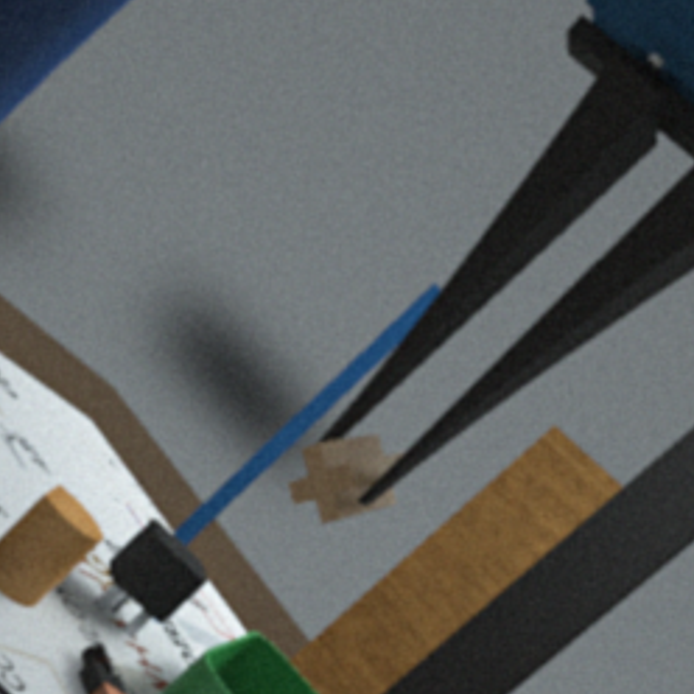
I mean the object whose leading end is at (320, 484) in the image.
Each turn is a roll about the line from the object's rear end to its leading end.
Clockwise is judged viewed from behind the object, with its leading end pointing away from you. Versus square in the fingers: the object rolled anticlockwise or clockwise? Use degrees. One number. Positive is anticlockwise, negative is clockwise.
30.5
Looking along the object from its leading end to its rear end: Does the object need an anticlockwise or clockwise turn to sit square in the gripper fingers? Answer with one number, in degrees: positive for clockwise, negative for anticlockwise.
-30.5
